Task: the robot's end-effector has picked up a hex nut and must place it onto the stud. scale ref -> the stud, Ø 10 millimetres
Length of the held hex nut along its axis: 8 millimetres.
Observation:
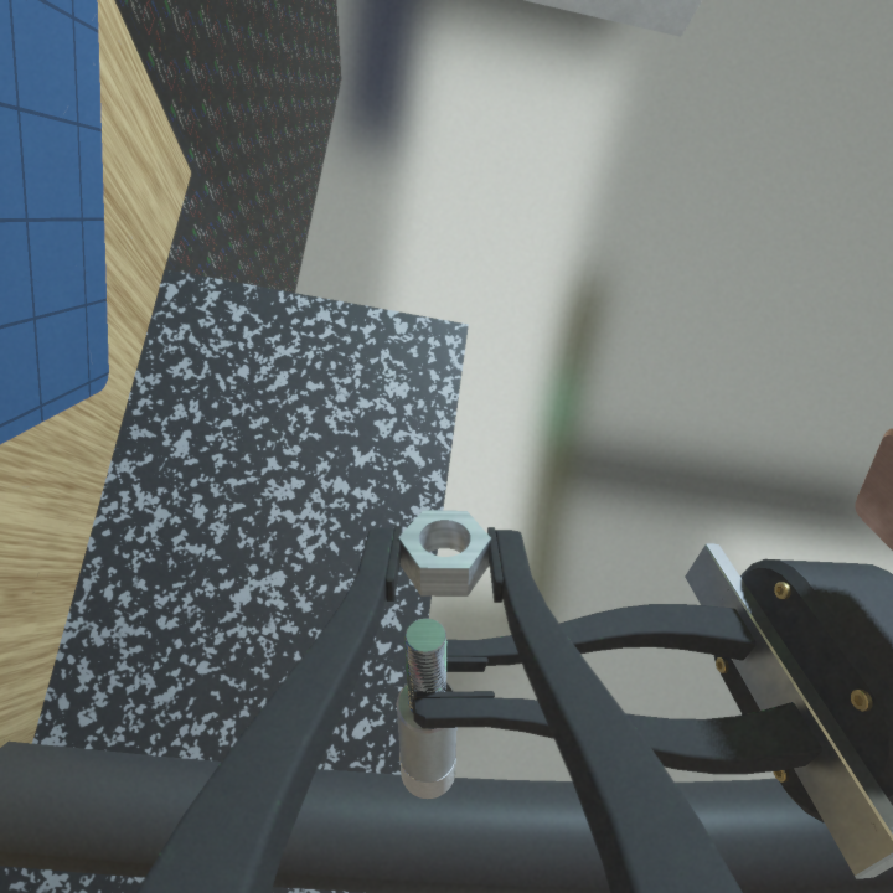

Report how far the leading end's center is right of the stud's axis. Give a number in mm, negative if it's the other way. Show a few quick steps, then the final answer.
Leading end at [444, 566], stud at [425, 634]
Gap along the axis ≈ 23.5 mm
Pushed straight on, it lands at [443, 636]
Its miss has a component of 18.1 px right
Scale that way ≈ 4.29 px/mm
Offset = 18.1 / 4.29 = 4.2 mm
=> 4.2
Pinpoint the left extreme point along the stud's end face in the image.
[405, 634]
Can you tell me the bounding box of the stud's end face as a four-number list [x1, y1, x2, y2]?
[405, 617, 446, 652]
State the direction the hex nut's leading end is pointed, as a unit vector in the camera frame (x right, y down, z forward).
[-0.01, 0.81, 0.59]
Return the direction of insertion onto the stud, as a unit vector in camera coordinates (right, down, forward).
[-0.01, 0.81, 0.59]
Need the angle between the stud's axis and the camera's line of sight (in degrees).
36 degrees
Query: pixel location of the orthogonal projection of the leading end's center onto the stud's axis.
[424, 565]
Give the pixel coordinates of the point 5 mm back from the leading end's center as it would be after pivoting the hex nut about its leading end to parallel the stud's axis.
[444, 549]
